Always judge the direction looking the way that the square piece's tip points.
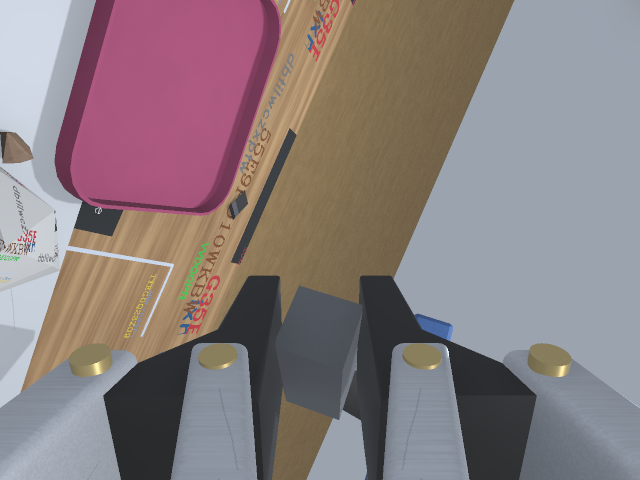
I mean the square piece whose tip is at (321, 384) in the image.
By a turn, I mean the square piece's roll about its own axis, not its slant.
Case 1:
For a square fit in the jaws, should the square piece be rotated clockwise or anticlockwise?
Anticlockwise
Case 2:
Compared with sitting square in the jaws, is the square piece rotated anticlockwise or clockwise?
Clockwise
